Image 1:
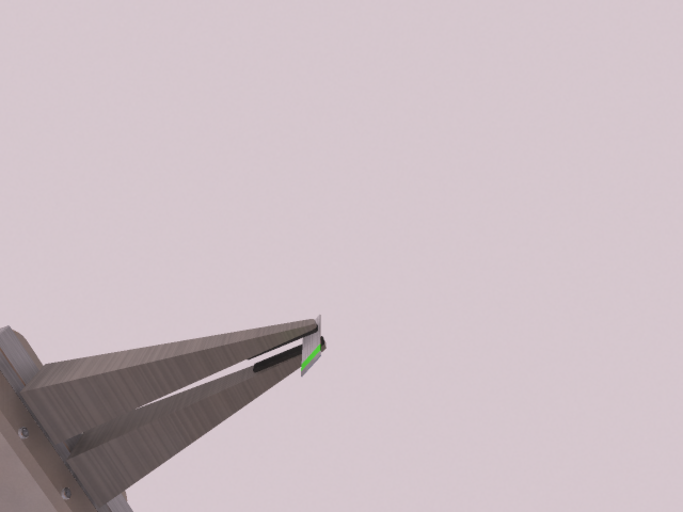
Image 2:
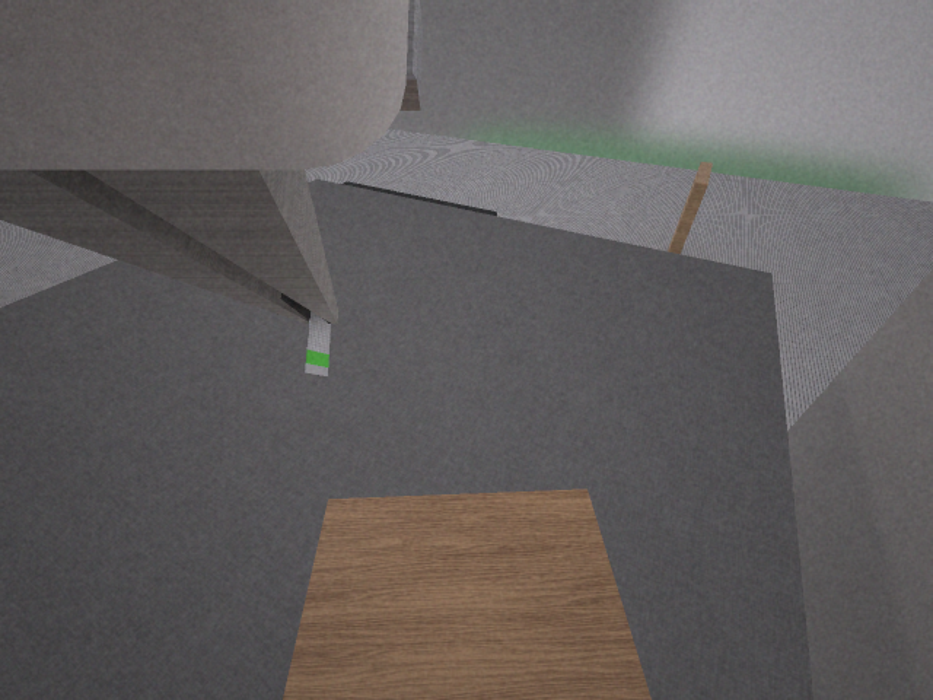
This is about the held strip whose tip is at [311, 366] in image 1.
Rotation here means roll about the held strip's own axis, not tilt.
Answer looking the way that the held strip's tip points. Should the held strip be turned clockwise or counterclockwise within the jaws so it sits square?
counterclockwise

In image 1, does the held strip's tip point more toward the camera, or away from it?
toward

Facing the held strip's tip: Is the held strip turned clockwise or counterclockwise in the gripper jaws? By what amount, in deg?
counterclockwise, 27°
